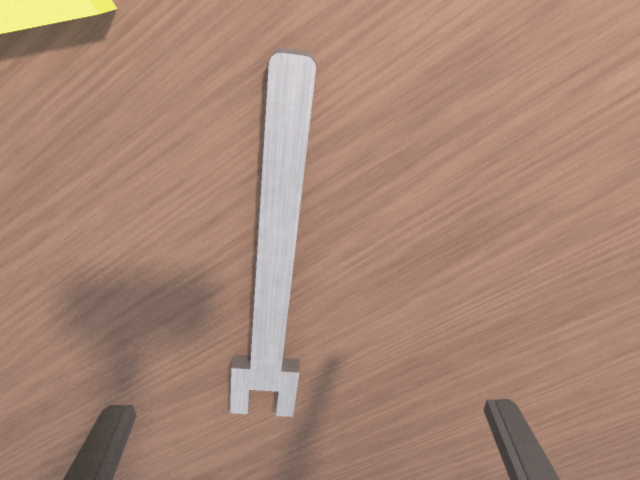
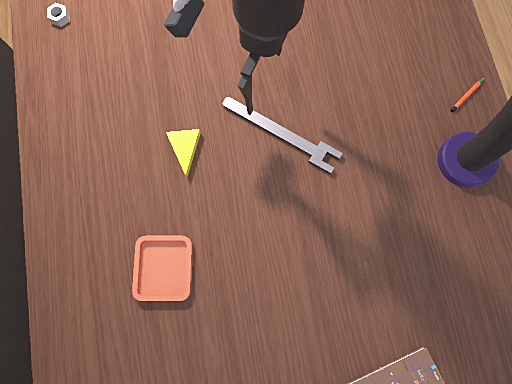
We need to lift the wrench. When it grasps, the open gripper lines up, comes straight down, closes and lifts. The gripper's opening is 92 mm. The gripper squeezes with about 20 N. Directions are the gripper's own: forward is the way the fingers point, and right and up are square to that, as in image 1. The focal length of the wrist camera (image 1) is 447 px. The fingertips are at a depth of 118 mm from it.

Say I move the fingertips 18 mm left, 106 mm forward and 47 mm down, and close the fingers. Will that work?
Yes.
